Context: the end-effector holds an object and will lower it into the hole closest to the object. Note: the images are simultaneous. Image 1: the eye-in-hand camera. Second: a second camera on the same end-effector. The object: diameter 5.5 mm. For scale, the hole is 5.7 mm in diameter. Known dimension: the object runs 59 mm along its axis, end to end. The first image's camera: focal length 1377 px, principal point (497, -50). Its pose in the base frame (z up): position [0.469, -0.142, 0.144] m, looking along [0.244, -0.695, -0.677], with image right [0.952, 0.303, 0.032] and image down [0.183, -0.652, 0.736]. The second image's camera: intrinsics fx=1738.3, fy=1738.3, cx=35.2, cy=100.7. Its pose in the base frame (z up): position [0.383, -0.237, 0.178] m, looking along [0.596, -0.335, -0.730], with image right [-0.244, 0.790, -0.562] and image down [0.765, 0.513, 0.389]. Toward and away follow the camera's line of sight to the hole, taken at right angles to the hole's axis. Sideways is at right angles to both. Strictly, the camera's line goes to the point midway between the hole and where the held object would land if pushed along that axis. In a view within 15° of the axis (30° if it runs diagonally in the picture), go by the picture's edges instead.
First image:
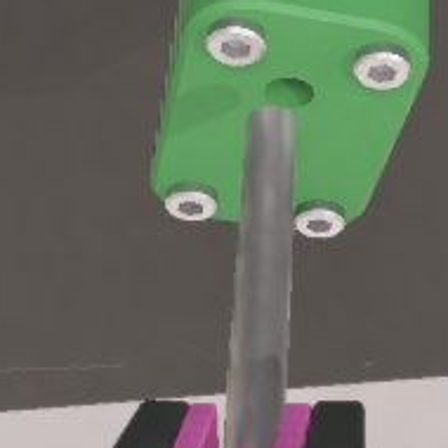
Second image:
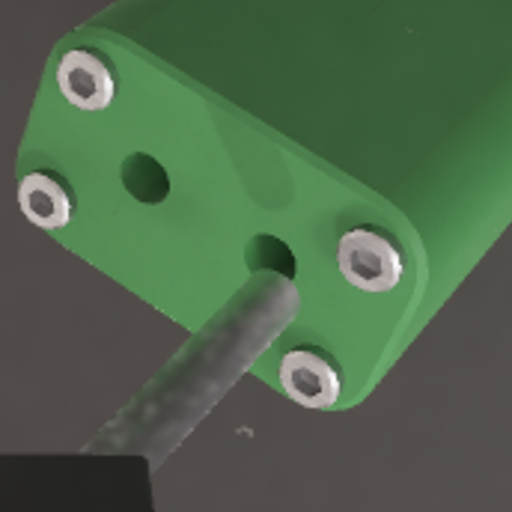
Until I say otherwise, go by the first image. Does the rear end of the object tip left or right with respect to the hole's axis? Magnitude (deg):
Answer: right, 2 degrees
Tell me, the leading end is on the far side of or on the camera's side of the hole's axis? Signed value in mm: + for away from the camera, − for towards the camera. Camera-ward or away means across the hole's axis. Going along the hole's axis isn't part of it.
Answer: -3.5
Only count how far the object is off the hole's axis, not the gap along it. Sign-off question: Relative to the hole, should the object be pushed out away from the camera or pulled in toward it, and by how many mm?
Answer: Out away from the camera, 3.5 mm
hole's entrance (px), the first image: (289, 93)
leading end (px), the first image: (272, 121)
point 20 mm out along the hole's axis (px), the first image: (275, 250)
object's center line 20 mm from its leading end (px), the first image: (262, 290)
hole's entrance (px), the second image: (269, 260)
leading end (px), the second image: (273, 295)
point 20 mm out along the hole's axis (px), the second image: (163, 364)
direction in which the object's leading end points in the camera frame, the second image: [0.56, -0.42, 0.71]
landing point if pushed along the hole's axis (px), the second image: (305, 263)
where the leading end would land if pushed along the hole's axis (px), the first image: (276, 73)
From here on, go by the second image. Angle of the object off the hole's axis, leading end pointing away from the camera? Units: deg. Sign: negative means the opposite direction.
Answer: -2
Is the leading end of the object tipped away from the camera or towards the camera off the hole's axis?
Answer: towards
